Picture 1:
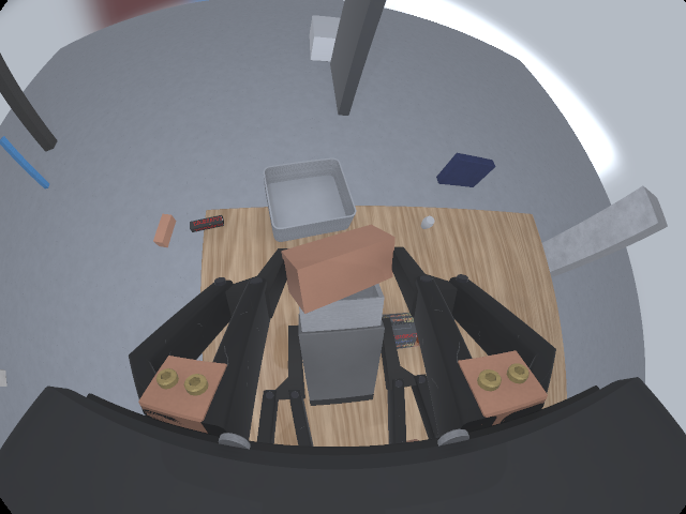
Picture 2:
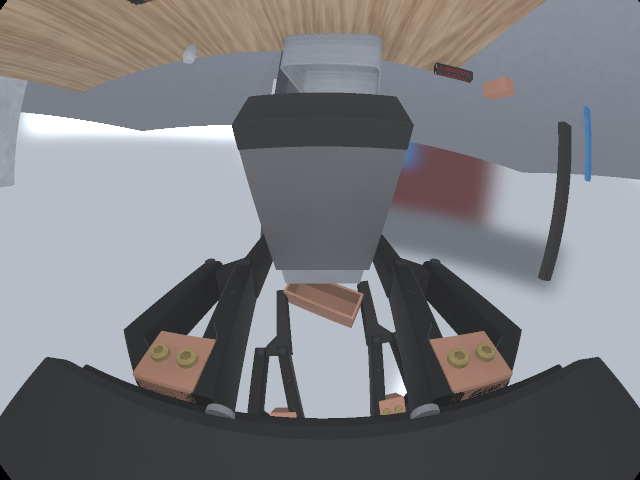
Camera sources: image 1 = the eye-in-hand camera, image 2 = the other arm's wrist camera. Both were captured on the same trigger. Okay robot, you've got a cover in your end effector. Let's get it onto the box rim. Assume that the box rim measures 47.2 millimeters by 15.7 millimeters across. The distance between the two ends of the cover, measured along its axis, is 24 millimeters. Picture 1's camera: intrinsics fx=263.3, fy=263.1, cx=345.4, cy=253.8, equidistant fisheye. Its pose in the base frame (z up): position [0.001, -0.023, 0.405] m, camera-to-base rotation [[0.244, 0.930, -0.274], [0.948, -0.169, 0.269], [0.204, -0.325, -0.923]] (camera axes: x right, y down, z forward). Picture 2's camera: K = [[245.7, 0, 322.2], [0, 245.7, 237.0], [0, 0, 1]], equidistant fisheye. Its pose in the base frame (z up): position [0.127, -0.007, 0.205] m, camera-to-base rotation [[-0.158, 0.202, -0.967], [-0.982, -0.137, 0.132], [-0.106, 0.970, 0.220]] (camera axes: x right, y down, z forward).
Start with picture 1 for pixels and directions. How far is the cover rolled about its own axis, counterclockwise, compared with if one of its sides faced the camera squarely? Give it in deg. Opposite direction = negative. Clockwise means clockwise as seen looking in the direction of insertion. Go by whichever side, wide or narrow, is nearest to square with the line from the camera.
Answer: 29
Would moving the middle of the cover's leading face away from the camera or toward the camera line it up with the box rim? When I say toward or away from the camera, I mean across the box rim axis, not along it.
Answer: Away
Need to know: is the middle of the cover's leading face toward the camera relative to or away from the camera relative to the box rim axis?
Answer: Toward
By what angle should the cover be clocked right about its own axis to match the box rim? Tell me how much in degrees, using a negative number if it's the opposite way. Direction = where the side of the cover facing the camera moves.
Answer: -24
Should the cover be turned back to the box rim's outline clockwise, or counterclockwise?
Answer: clockwise
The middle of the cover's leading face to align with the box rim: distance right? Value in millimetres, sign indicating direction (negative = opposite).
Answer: -1
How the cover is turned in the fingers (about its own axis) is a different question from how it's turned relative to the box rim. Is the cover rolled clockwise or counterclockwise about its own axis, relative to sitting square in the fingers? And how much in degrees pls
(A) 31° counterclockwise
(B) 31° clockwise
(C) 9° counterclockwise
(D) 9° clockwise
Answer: A
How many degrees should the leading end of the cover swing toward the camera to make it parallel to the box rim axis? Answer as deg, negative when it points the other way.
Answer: 0
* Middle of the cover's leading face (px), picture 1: (342, 285)
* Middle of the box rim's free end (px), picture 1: (340, 292)
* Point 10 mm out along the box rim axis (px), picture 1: (340, 277)
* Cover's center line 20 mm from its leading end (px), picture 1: (340, 250)
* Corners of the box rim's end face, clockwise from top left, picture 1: (298, 286), (377, 281), (384, 297), (298, 303)
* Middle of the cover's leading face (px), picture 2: (323, 292)
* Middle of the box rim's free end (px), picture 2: (322, 272)
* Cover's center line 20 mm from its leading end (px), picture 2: (324, 302)
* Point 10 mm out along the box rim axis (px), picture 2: (322, 279)
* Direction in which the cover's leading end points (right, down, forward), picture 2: [-0.05, -0.57, -0.82]
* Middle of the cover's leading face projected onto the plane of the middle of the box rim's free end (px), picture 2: (323, 286)
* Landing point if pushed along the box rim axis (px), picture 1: (342, 302)
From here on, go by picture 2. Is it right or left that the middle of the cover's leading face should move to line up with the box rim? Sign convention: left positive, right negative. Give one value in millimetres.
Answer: 0
